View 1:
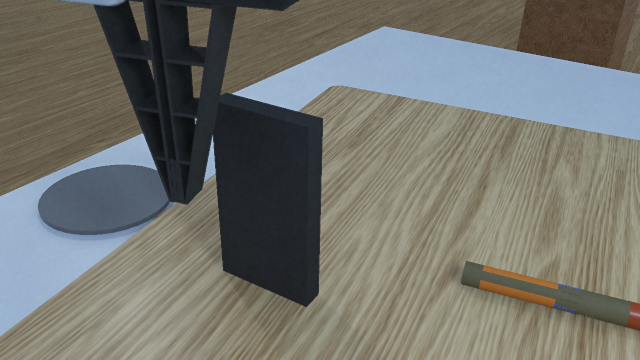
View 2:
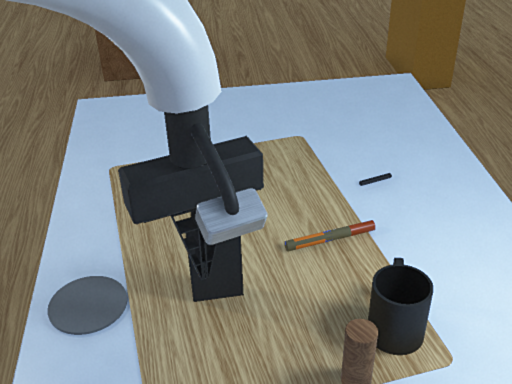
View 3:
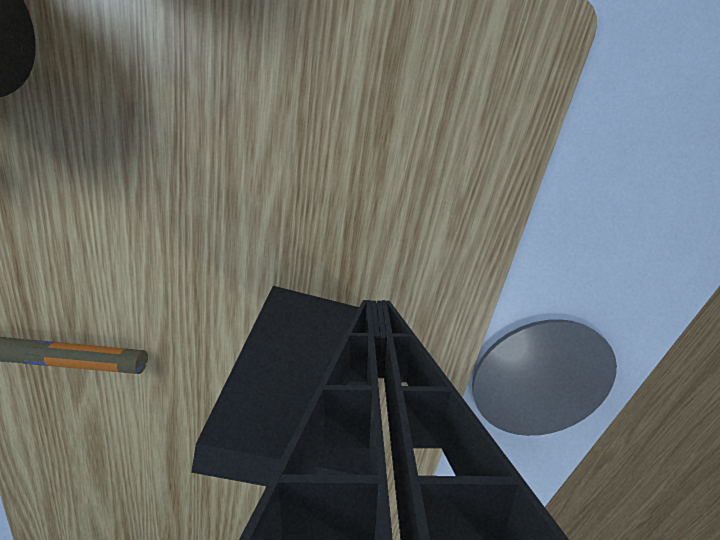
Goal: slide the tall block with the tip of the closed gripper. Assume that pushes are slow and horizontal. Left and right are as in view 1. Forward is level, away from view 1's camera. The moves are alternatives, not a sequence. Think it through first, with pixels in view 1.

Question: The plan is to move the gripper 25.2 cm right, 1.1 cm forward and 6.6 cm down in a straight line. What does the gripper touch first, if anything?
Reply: Path of the gripper's tip: [186, 195] to [604, 283]
Height above the table: 8.6 cm to 2.1 cm
After 5.1 cm, a finger hits the tall block at [308, 127].
Answer: The tall block

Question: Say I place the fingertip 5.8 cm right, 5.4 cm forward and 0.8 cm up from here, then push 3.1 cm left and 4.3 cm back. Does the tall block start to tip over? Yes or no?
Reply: Center of mass: [267, 202]
Path: [295, 141] to [236, 173]
The push is 9.4 cm up, and the edge of the base is 0.7 cm past the center of mass.
Tipping takes table friction over about 0.1, and most tables have more.
Answer: Yes

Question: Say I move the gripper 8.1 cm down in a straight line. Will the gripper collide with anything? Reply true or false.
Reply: Path of the gripper's tip: [186, 195] to [198, 307]
Height above the table: 8.6 cm to 0.5 cm
Nothing is in the way.
Answer: false
